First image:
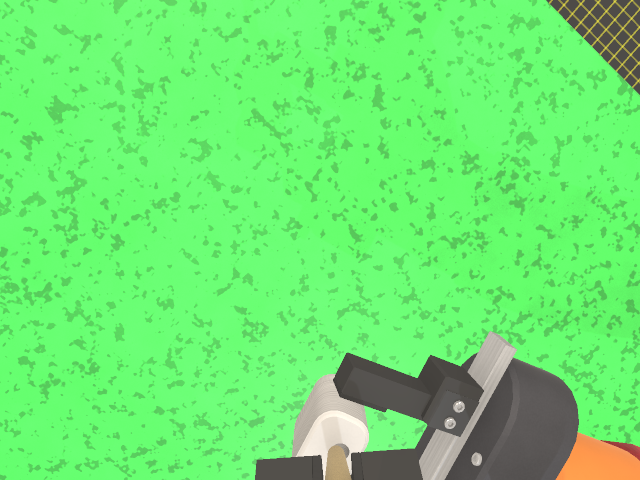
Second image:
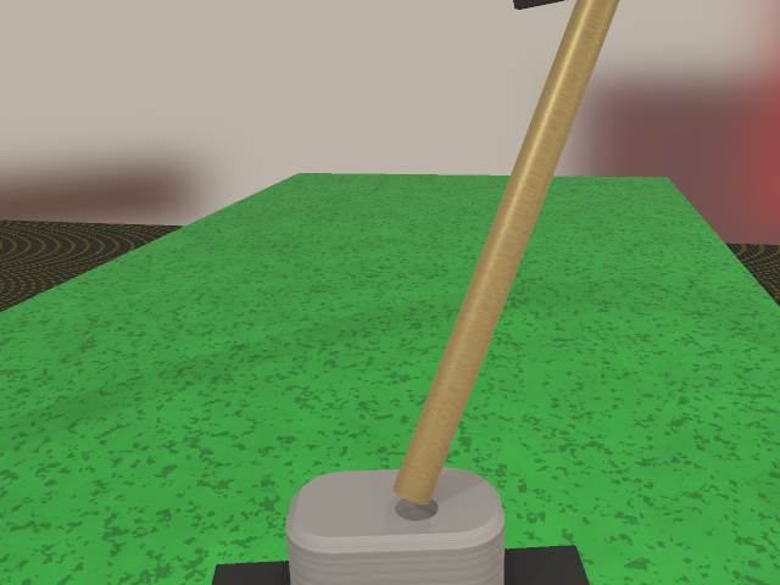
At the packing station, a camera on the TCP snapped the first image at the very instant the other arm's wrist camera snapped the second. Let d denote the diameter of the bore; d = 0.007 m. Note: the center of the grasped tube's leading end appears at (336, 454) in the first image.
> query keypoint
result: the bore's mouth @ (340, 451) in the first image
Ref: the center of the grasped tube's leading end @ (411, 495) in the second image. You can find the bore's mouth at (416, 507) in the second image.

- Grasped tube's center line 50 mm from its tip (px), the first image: (337, 468)
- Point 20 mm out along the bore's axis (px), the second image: (412, 392)
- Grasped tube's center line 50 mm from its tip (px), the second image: (520, 204)
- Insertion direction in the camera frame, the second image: [0.04, 0.96, 0.27]
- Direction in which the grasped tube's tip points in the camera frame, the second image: [-0.35, 0.94, 0.03]
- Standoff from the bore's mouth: 1.5 mm
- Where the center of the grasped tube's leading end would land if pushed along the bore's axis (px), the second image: (411, 503)
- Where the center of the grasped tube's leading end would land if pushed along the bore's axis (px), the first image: (336, 452)

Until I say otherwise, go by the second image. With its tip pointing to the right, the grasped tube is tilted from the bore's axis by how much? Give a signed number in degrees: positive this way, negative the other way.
-23

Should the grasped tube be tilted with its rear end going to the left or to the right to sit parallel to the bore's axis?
Left

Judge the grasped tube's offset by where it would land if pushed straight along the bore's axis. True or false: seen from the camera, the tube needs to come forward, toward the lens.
True

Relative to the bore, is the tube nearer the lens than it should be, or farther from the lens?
Farther

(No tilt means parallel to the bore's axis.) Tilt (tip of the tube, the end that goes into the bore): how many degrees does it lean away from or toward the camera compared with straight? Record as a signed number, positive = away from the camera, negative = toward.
-14°

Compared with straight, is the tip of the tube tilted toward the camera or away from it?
The tip is tilted 14° toward the camera.
